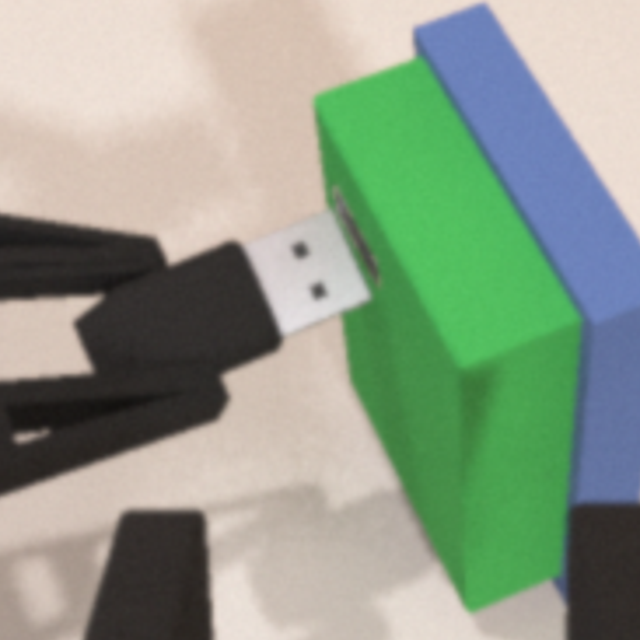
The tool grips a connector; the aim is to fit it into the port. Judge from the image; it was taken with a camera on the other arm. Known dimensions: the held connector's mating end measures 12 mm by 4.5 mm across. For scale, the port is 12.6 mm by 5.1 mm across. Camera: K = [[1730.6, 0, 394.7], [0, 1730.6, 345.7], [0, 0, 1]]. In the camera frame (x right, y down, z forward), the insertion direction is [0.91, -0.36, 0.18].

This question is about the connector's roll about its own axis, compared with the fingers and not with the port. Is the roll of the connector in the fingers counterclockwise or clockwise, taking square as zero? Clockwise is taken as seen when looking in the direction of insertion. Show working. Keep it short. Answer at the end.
Across its leading end, its midline runs from (329, 210) to (369, 300)
Square in the fingers, that would run from (328, 220) to (371, 291)
So it's rolled about 29° clockwise
Final answer: clockwise
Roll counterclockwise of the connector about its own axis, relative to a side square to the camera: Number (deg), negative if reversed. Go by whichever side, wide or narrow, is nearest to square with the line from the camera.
5
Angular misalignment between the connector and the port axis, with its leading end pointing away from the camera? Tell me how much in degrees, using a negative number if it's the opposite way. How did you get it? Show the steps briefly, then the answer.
If it were straight, the connector would be seen about 80° from end-on
It's seen about 78° from end-on
Its rear end leans 80 - 78 = 2° towards the camera, so its leading end points away from the camera
Final answer: 2
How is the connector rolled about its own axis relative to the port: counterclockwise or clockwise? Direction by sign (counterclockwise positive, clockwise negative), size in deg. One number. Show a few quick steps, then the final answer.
Across its leading end, its midline runs from (329, 210) to (369, 300)
Matched to the port, that would run from (328, 220) to (371, 291)
So it's rolled about 29° clockwise
Final answer: -29
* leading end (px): (349, 255)
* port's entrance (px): (356, 236)
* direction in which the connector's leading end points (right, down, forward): [0.90, -0.39, 0.21]
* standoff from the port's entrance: 1.7 mm
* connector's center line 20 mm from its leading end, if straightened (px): (195, 315)
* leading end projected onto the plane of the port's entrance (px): (362, 250)
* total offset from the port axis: 1.9 mm
